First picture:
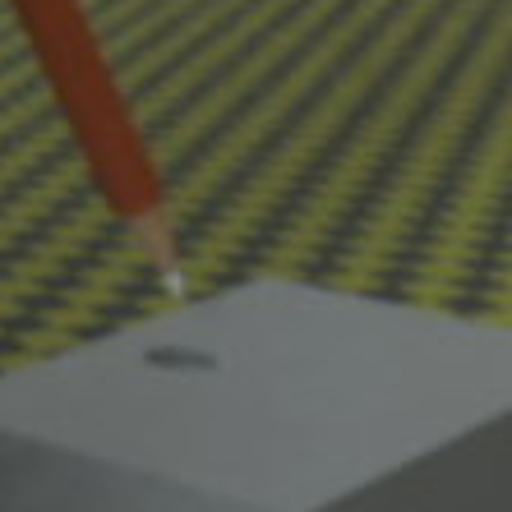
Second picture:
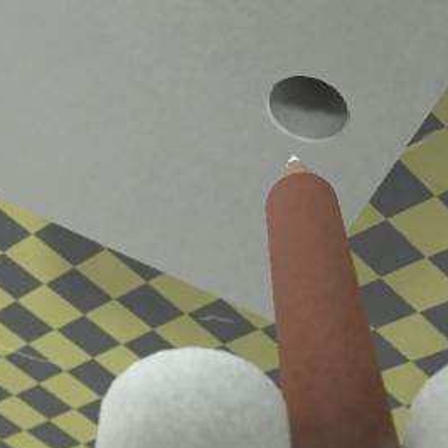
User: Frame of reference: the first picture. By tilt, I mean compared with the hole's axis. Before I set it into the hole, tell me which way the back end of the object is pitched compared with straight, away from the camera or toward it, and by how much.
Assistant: Toward the camera by 26°

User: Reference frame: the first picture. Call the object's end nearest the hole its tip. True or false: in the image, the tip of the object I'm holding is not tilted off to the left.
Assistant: True

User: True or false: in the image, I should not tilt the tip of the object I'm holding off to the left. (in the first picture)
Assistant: False

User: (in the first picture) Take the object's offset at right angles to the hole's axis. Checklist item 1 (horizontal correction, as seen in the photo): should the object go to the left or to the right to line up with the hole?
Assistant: Right

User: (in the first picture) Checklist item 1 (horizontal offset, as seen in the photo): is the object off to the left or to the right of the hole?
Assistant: Left
